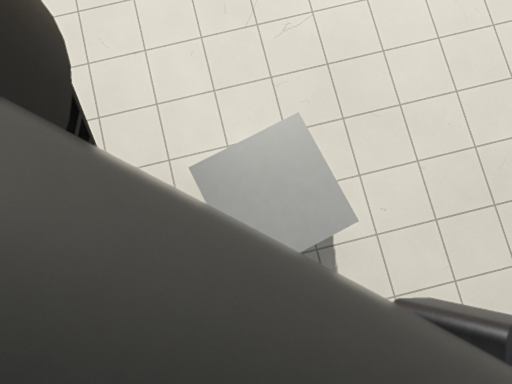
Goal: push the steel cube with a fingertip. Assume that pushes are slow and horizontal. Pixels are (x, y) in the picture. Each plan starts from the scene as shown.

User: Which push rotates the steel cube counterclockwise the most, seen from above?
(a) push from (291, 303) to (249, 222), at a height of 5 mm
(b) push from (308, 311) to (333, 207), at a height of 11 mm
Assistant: (b)

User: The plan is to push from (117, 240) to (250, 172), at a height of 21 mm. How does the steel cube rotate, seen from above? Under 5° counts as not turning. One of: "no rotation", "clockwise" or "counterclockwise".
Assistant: clockwise

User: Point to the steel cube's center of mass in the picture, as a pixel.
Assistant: (270, 200)

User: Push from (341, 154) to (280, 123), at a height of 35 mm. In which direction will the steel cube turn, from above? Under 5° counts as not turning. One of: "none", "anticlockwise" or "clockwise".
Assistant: anticlockwise
